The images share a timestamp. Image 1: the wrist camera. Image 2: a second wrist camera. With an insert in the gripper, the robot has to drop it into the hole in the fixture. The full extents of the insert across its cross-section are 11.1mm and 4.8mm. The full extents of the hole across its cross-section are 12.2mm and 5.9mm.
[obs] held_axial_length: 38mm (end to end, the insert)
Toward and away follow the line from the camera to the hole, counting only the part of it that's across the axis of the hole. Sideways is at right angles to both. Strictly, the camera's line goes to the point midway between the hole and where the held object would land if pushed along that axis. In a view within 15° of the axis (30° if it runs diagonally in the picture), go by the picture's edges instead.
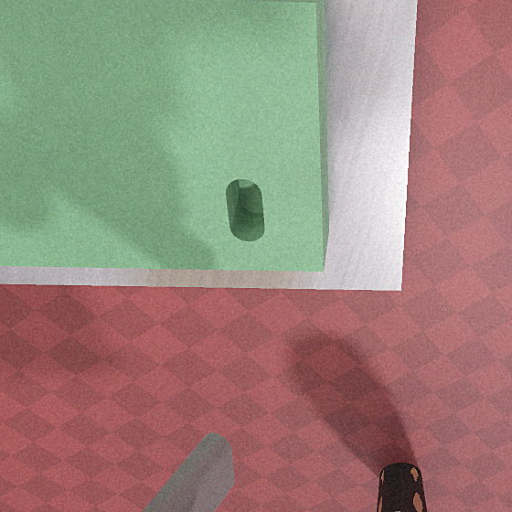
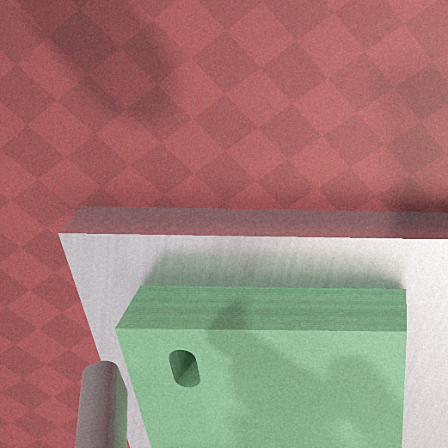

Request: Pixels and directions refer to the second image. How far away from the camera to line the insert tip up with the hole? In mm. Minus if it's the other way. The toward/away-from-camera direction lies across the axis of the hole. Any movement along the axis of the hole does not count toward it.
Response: +26

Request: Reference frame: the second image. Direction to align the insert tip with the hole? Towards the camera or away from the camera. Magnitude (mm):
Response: Away, 26 mm

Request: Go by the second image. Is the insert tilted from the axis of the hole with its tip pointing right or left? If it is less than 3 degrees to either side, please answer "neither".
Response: Left

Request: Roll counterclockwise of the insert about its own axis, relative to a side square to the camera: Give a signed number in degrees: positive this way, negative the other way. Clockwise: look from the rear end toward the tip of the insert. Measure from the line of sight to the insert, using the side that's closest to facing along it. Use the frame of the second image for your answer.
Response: +15
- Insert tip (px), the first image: (219, 460)
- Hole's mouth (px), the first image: (245, 211)
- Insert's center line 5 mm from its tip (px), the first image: (198, 487)
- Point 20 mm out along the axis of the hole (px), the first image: (215, 290)
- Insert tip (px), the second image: (105, 384)
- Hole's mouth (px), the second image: (184, 369)
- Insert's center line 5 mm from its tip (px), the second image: (104, 413)
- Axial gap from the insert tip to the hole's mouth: 26 mm
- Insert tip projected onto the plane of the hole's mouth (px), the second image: (167, 271)
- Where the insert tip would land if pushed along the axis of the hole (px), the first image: (252, 337)

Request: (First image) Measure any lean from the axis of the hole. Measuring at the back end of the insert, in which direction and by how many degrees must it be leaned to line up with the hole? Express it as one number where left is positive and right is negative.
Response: -22°

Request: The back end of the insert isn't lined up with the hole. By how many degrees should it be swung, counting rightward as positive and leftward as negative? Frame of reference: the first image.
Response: +22°
